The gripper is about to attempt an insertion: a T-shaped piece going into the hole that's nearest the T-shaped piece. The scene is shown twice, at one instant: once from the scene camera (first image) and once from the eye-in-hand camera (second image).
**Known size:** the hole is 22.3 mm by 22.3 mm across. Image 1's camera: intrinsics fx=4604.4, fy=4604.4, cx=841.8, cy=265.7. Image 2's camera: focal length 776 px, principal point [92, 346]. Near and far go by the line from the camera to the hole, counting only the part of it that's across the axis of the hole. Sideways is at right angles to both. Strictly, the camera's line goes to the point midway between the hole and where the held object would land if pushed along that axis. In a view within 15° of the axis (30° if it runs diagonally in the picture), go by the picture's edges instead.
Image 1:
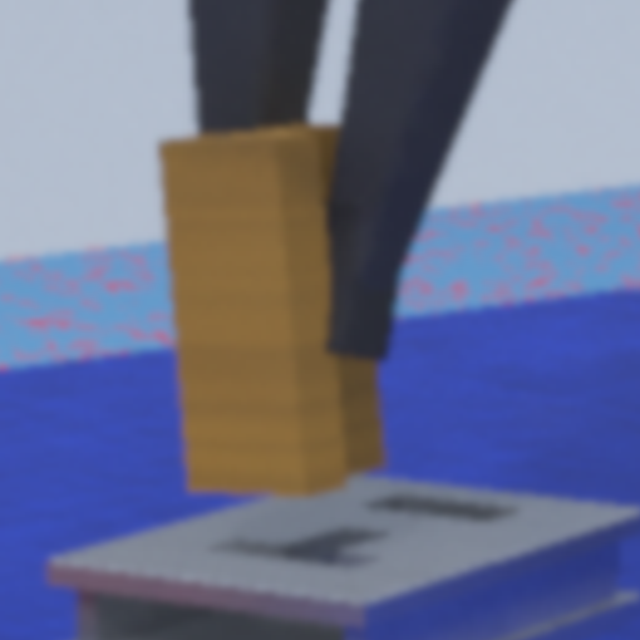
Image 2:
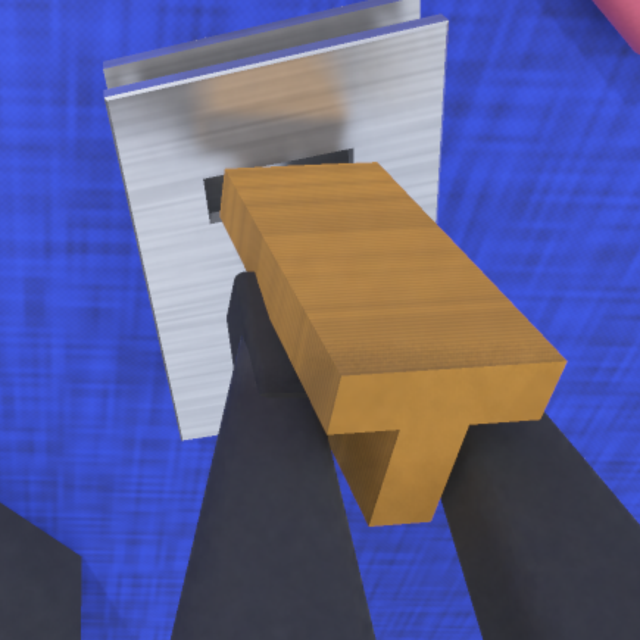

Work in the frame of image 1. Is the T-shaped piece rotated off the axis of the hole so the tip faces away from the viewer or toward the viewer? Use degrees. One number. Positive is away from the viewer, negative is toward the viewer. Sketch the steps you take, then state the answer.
If it were straight, the T-shaped piece would be seen about 79° from end-on
It's seen about 82° from end-on
Its rear end leans 82 - 79 = 3° away from the viewer, so its tip points toward the viewer
Final answer: -3
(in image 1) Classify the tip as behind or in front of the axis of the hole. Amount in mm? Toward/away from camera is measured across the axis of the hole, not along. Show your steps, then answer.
Image 1: tip at [307, 480], hole at [322, 544]
Image 2: tip at [289, 234], hole at [282, 227]
Let g be the gap along the axis, d the offset away from image 1's camera, and s the offset to the right in image 1
s ≈ -1.9 mm
In image 1 it looks 8.1 mm out along the axis: 0.98 g + 0.2 d = 8.1
In image 2 it looks 1.4 mm out along the axis: 0.54 g + 0.79 d + 0.28 s = 1.4
Solving: g = 9.0 mm, d = -3.7 mm
Final answer: in front, 3.7 mm
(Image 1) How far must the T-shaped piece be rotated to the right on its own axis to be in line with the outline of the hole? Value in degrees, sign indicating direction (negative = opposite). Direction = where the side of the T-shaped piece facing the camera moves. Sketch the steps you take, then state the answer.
Across its tip, its midline runs from [246, 494] to [367, 467]
Matched to the hole, that would run from [261, 494] to [353, 467]
So it's rolled about 13° to the left
Final answer: +13
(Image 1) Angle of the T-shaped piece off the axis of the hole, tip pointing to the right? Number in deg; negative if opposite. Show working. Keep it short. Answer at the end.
Tip at [307, 480]
30 mm back along its center line: [287, 248]
If it were straight, that would be at [310, 248]
The difference has a component of 22.2 px to the left
At about 7.91 px/mm, that's 22.2 / 7.91 = 2.8 mm
Its rear end leans asin(2.8 / 30) = 5° that way, so its tip points to the right
Final answer: +5
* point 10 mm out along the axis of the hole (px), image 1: [323, 468]
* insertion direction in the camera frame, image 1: [-0.02, 0.99, 0.13]
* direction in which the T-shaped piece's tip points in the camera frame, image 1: [0.07, 0.99, 0.10]
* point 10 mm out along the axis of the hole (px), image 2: [295, 261]
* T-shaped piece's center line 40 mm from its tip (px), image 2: [404, 419]
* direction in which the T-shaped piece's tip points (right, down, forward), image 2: [-0.10, -0.60, 0.79]
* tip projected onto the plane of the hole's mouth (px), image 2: [278, 204]
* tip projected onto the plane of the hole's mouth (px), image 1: [307, 550]
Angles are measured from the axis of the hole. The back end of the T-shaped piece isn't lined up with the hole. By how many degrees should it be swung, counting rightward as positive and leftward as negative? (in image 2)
-6°
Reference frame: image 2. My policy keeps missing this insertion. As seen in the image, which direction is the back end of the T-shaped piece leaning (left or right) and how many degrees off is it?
Right, 6 degrees
